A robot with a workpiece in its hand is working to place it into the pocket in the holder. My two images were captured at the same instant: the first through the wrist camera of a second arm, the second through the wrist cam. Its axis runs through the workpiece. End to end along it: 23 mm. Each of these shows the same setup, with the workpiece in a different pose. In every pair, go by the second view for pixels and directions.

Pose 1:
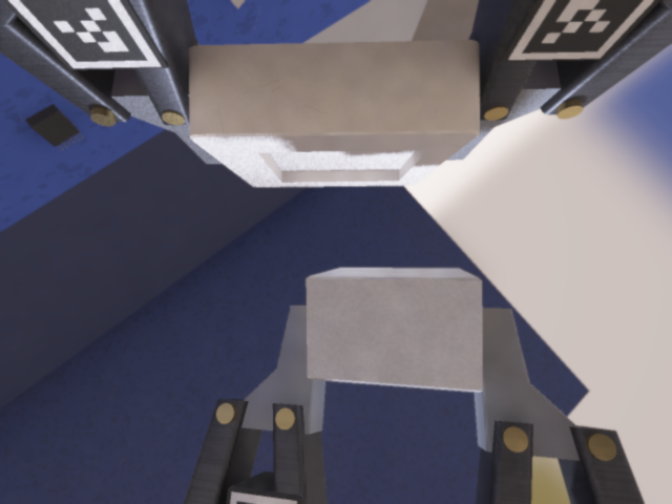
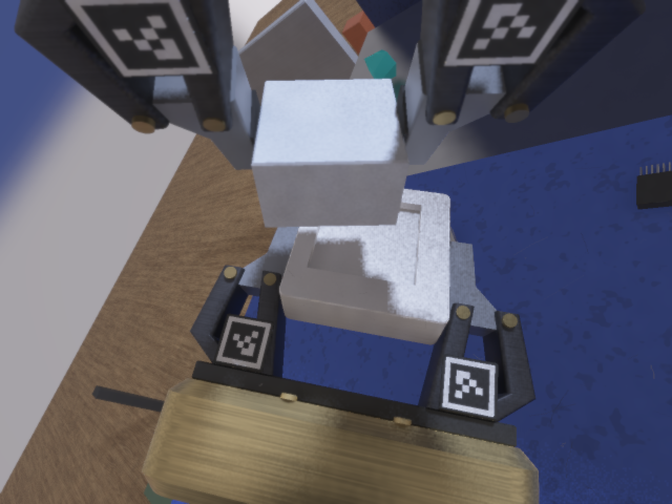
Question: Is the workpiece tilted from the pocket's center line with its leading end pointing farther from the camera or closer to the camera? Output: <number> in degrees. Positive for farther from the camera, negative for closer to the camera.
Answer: 0.0
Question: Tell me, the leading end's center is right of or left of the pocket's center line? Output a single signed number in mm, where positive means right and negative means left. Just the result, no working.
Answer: -13.7
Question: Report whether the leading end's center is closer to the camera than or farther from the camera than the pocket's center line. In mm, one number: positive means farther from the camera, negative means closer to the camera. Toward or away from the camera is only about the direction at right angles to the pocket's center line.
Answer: -2.6
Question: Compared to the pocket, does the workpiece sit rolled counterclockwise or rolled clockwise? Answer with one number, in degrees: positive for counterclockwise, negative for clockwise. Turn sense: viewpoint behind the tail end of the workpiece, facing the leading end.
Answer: 12.3

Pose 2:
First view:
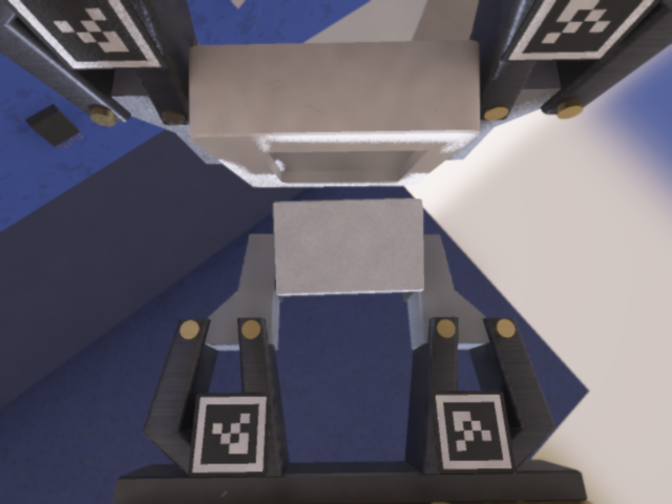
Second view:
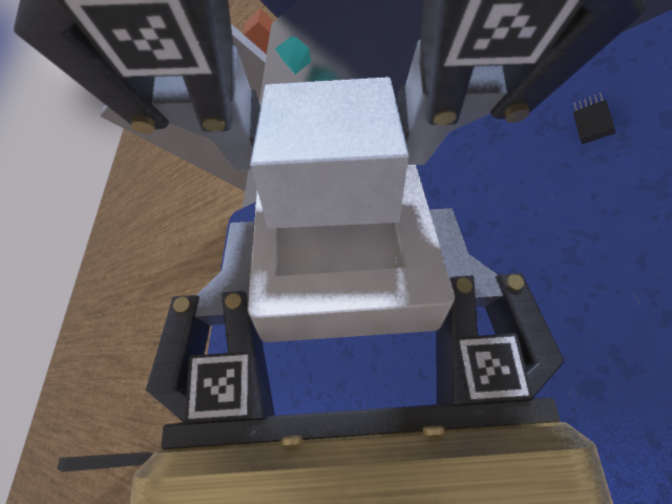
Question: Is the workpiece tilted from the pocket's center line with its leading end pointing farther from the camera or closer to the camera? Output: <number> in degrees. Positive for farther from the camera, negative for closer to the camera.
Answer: -2.2
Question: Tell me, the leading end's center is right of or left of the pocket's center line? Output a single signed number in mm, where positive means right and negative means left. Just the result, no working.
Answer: -1.0
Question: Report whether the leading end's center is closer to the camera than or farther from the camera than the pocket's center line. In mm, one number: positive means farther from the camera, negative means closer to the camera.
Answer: 8.2
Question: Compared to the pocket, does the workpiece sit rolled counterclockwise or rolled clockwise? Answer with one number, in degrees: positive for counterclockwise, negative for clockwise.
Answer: -2.6

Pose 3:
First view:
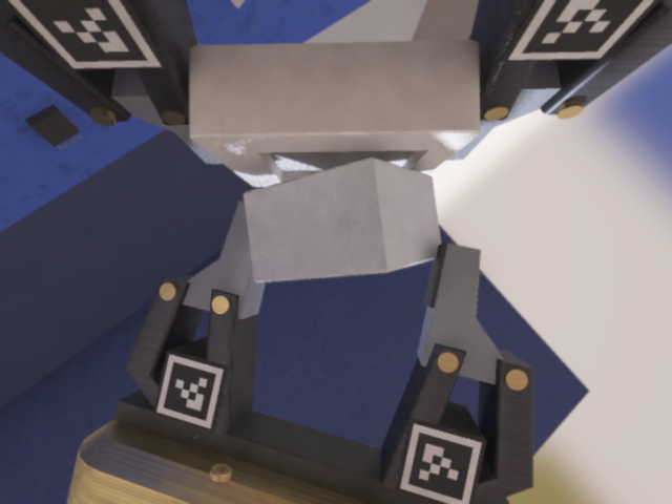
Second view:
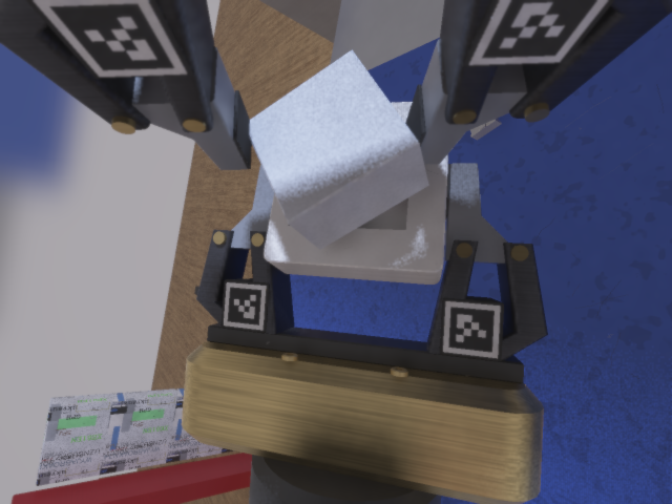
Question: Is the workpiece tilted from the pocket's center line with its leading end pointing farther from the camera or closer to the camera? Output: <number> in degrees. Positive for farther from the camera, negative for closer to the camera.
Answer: -2.4
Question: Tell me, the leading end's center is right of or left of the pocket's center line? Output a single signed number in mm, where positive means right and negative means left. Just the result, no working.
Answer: -1.2
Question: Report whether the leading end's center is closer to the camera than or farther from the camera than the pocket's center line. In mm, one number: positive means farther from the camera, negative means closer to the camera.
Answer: -1.9
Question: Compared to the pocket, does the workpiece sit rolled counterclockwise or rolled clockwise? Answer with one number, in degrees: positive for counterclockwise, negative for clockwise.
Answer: 32.7

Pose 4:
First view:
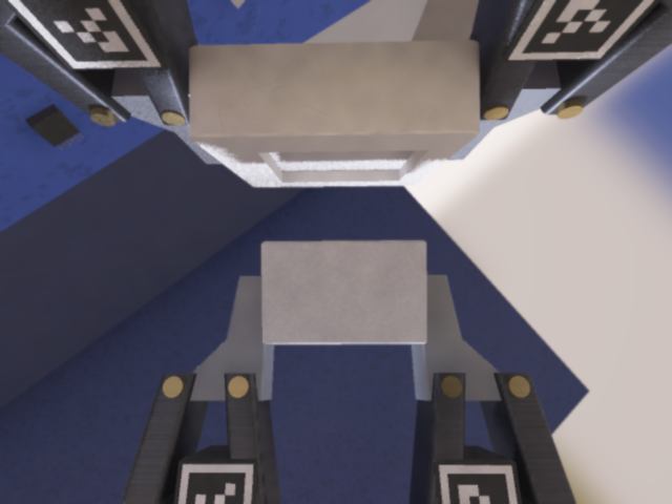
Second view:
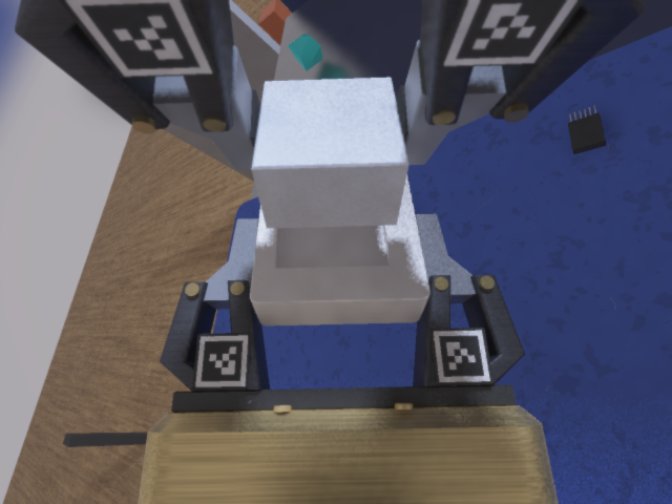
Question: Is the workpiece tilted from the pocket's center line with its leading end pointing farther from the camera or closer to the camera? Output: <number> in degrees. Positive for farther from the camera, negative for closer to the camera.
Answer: 0.0
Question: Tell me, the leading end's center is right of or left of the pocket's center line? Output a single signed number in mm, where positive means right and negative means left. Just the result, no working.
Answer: 0.0
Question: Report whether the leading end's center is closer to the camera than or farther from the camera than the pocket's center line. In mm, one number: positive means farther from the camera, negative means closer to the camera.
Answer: 0.0
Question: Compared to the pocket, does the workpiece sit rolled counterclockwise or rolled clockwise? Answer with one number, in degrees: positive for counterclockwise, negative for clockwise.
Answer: 0.0

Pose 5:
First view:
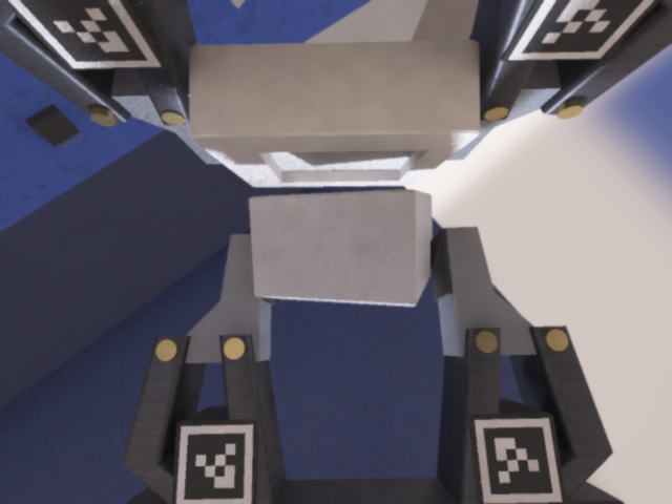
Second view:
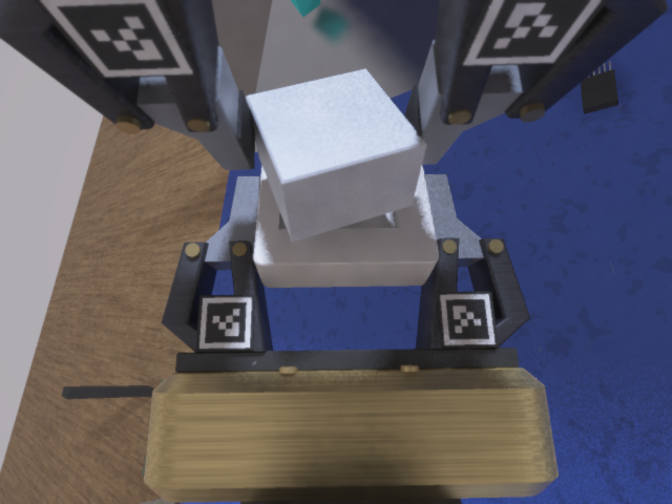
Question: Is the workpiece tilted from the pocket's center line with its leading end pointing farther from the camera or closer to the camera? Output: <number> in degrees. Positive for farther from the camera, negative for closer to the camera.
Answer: -6.0
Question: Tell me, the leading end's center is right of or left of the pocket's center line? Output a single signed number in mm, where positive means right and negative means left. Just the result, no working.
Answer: -1.9
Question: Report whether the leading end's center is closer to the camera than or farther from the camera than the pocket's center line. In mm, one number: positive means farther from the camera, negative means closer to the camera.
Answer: -6.6
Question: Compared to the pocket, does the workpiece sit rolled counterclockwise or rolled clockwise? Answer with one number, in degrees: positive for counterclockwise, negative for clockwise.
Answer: 19.3
